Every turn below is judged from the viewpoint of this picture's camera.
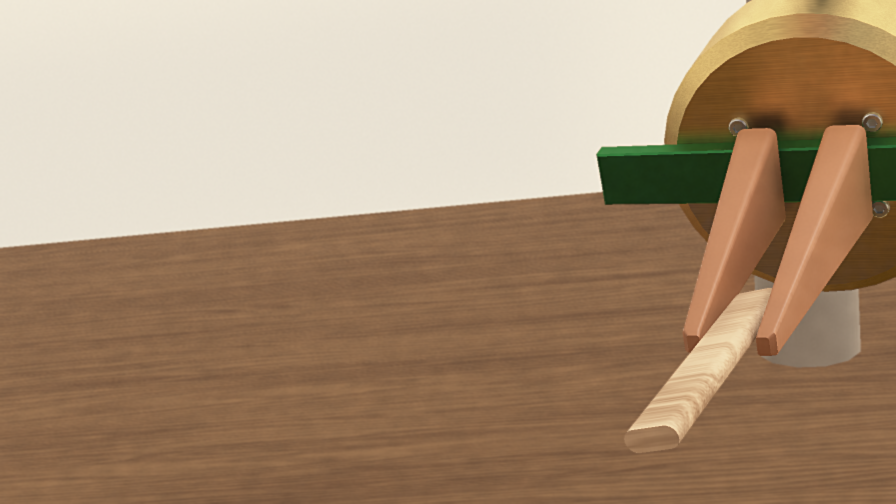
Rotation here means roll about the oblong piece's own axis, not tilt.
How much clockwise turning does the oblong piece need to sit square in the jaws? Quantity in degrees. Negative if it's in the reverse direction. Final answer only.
14
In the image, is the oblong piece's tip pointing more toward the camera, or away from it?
Toward
